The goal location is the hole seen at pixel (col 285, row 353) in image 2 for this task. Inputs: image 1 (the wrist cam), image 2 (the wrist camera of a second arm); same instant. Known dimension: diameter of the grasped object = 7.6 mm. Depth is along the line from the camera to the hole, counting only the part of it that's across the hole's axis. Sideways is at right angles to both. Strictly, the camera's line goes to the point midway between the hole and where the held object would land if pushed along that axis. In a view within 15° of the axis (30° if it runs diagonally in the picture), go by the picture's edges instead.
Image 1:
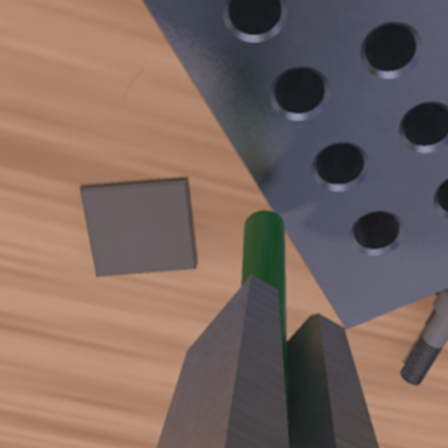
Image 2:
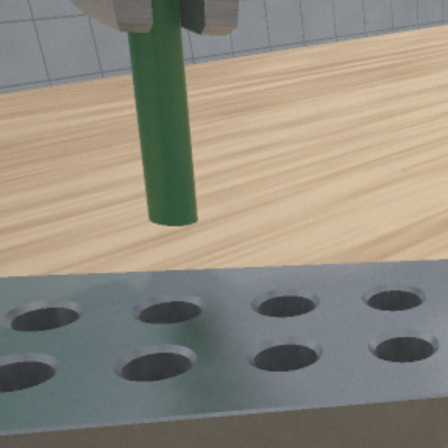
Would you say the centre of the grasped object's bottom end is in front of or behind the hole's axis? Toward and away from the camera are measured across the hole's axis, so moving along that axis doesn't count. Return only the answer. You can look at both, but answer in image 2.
Behind

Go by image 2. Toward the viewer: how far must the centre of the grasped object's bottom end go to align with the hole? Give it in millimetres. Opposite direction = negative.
+36.1

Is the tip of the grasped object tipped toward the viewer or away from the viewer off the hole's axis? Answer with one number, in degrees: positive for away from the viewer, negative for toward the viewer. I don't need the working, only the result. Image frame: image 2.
-2

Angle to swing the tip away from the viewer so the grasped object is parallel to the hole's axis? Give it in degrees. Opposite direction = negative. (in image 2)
+2

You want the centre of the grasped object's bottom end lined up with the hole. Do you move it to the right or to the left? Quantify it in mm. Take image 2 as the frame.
12.8 mm right

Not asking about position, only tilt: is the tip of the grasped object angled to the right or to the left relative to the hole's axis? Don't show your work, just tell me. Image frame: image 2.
Left

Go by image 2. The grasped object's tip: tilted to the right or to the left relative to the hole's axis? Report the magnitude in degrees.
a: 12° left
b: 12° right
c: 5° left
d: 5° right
c
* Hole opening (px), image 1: (391, 50)
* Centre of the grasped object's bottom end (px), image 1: (264, 227)
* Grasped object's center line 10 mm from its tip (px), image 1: (264, 258)
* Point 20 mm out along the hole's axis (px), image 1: (413, 105)
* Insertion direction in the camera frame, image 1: [-0.05, -0.54, 0.84]
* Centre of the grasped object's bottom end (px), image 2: (173, 219)
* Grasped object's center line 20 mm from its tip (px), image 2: (161, 98)
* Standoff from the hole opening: 9.0 mm
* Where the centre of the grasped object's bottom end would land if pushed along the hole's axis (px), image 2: (183, 267)
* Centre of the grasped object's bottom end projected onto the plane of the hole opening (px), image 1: (261, 200)

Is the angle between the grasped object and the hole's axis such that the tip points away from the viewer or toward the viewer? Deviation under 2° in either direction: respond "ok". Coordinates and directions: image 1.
Away

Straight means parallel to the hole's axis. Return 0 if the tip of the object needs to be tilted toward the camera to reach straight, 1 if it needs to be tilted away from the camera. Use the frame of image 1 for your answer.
0

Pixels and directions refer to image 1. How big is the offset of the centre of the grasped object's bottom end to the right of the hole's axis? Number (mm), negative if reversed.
-29.3

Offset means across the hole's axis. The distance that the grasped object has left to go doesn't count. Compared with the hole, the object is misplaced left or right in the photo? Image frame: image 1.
Left
